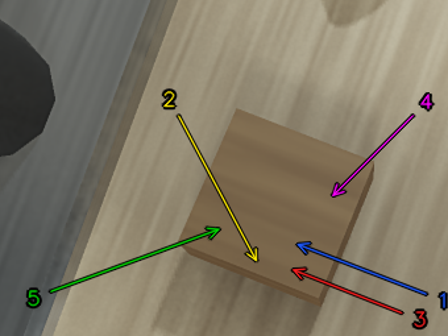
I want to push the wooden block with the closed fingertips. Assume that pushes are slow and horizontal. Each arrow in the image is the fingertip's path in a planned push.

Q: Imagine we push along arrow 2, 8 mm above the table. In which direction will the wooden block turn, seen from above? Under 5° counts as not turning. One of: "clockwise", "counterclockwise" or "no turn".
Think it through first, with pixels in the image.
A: The push goes from (178, 115) to (256, 260).
In the image, it goes mostly down.
The center of mass is at (279, 209).
The push's line passes left of the center of mass.
Pushing down, left of the center of mass, turns it counterclockwise.
Answer: counterclockwise
